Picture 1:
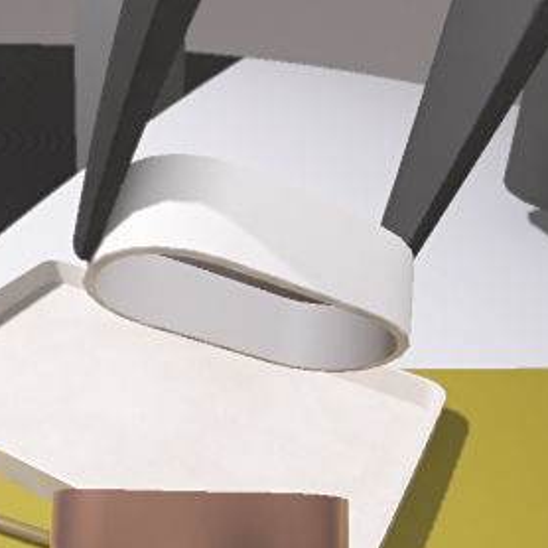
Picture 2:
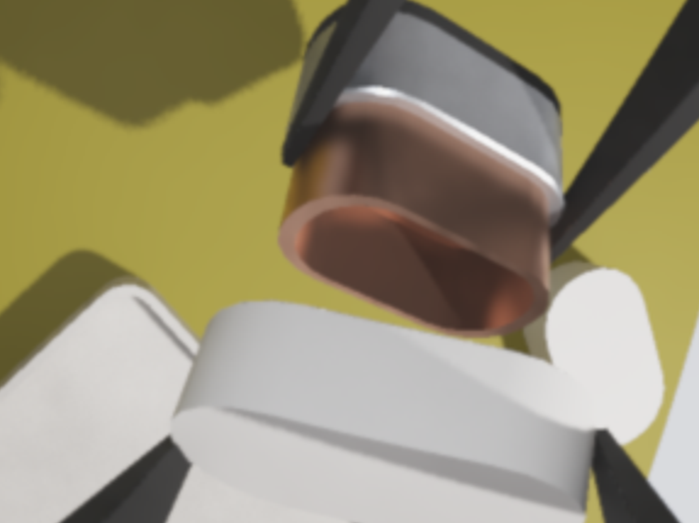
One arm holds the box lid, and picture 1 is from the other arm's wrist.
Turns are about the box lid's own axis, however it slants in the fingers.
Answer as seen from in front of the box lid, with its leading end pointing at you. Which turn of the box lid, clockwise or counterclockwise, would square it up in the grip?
Clockwise
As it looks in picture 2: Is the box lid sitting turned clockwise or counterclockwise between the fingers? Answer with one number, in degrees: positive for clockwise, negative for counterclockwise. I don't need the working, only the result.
9
